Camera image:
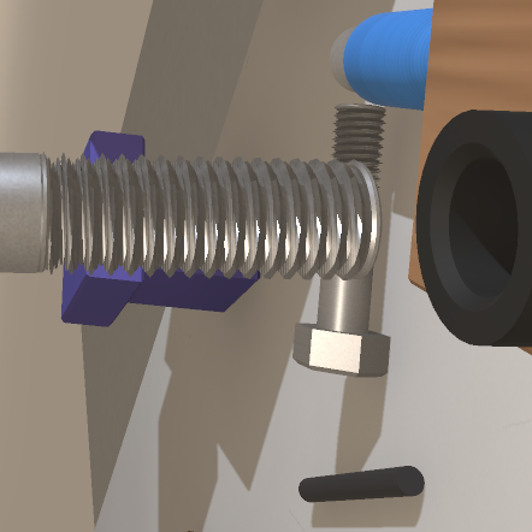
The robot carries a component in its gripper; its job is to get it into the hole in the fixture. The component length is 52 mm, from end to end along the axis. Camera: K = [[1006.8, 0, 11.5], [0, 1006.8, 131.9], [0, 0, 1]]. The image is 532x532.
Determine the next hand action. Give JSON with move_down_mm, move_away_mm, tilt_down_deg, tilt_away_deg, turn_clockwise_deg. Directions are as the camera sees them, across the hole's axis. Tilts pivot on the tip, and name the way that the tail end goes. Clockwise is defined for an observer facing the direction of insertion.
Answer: {"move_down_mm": 0.2, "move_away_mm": -0.2, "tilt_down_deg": 0, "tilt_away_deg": -2, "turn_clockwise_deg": 0}
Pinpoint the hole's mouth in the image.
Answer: [470, 226]
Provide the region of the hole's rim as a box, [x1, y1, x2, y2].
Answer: [436, 156, 509, 297]
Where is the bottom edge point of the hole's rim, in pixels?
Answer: [470, 297]
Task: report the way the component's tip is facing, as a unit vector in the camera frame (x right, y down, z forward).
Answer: [1.00, 0.02, 0.04]
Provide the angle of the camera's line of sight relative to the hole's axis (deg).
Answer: 62°
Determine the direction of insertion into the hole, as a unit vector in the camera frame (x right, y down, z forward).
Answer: [1.00, 0.04, 0.06]
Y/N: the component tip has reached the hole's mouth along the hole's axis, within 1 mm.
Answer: no
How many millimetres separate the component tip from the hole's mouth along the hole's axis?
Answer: 9 mm
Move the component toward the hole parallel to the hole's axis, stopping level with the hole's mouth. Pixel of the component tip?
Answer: [469, 223]
